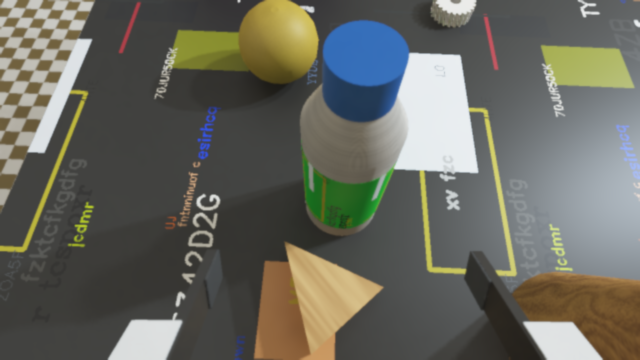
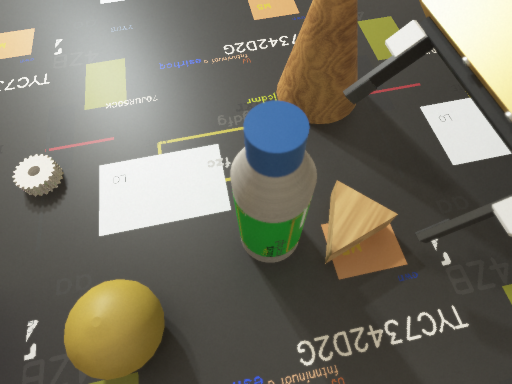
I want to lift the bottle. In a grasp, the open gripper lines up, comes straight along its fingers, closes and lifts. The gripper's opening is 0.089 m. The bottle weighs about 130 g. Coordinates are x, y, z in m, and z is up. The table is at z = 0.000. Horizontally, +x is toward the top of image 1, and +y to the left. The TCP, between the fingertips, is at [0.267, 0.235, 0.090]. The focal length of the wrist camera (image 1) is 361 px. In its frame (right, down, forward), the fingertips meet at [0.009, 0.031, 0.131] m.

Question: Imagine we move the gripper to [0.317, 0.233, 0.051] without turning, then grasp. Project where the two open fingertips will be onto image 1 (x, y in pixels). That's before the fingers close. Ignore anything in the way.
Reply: [255, 183] and [426, 184]

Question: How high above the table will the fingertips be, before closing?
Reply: 0.051 m

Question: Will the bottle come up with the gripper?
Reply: Yes
